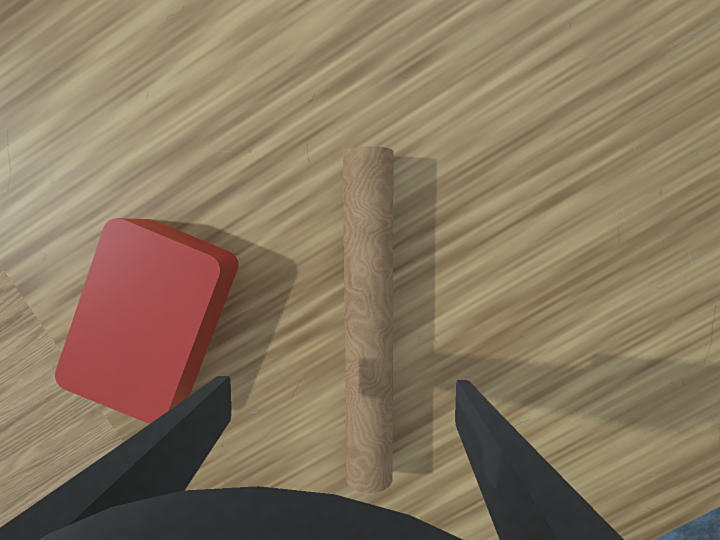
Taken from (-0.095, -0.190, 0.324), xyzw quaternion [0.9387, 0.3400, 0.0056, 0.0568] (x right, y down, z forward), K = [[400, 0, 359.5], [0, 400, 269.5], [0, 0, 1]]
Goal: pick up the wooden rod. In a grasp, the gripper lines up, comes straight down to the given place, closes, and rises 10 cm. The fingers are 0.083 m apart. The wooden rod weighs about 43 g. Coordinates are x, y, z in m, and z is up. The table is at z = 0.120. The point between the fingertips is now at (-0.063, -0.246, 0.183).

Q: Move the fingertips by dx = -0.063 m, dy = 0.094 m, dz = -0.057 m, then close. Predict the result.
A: The fingers miss it, and close on air.

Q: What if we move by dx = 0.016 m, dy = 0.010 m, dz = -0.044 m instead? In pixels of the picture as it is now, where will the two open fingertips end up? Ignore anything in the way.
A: (300, 363) and (475, 366)

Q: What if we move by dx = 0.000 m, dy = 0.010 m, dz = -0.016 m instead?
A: (258, 363) and (463, 366)
